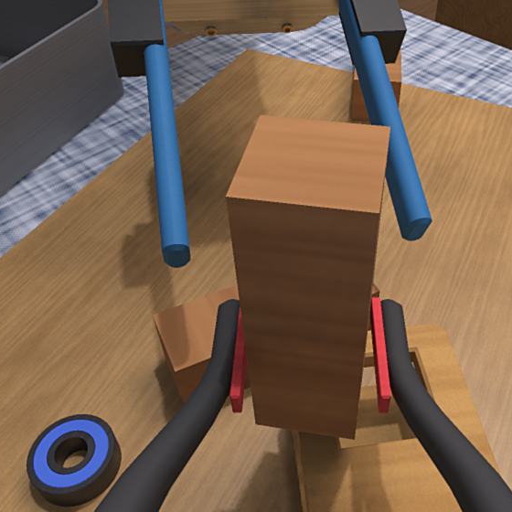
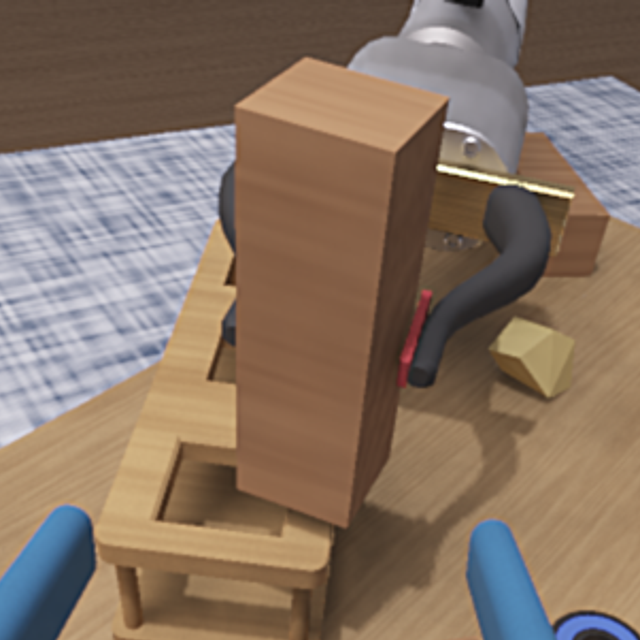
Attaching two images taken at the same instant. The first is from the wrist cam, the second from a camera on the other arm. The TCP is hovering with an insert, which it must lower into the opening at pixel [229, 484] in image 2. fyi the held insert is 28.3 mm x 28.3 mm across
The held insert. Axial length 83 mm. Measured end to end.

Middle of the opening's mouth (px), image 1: (380, 394)
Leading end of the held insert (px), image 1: (312, 389)
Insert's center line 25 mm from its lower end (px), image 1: (313, 337)
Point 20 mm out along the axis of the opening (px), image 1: (386, 357)
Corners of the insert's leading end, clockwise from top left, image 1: (276, 344), (364, 356), (354, 439), (255, 424)
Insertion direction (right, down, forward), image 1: [0.00, 0.71, 0.70]
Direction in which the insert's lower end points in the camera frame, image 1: [0.00, 0.71, 0.70]
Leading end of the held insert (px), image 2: (315, 473)
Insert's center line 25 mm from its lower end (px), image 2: (322, 386)
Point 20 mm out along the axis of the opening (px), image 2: (228, 419)
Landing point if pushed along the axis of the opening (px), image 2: (313, 496)
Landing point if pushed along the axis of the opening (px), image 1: (312, 402)

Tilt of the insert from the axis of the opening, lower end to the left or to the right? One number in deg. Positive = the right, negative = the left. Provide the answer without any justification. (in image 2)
0

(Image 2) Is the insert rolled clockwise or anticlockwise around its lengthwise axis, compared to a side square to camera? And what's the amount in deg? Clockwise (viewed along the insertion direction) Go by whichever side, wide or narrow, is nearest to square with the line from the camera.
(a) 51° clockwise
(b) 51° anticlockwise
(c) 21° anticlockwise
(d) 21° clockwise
d

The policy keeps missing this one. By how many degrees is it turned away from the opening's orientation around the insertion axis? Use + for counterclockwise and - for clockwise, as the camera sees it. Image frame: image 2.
-18°

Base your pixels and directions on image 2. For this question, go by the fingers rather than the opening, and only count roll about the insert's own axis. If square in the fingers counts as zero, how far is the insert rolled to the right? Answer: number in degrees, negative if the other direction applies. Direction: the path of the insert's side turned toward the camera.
-10

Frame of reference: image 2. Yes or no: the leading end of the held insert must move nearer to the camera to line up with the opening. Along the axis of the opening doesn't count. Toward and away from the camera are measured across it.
No

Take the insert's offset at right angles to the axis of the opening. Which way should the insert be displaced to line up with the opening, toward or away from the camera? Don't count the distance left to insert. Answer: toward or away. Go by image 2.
away

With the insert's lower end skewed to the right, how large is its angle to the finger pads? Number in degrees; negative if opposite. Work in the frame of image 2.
0

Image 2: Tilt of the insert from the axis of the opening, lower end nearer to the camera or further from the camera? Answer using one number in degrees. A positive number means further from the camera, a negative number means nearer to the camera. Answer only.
0

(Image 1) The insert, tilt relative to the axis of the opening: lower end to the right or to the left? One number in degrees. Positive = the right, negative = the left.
0
